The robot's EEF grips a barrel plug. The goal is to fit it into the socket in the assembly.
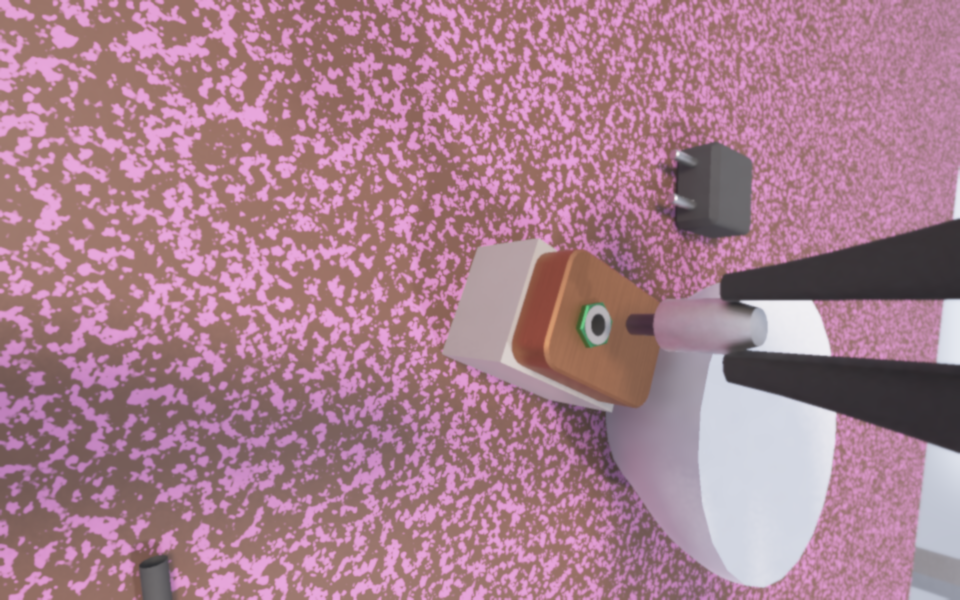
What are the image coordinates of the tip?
(630, 324)
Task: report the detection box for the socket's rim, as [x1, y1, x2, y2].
[590, 313, 605, 336]
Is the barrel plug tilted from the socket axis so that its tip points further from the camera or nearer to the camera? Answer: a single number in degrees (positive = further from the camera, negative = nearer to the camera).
0.1
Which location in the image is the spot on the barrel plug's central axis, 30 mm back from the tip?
(750, 326)
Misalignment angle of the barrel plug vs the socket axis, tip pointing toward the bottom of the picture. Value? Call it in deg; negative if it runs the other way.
0.7
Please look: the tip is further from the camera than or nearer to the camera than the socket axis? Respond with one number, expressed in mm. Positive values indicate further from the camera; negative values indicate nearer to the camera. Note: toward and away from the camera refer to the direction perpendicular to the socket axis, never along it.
1.6
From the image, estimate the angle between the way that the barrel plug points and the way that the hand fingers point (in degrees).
0.7°
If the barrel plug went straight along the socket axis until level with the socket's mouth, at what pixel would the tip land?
(602, 323)
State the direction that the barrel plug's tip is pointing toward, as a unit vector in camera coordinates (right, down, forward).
[-0.61, 0.02, 0.79]
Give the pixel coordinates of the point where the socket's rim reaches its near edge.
(590, 324)
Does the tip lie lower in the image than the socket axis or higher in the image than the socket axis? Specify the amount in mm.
higher, 0.5 mm
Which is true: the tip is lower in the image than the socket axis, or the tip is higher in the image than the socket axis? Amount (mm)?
higher, 0.5 mm
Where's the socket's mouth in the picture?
(598, 324)
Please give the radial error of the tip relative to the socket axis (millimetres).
1.7 mm
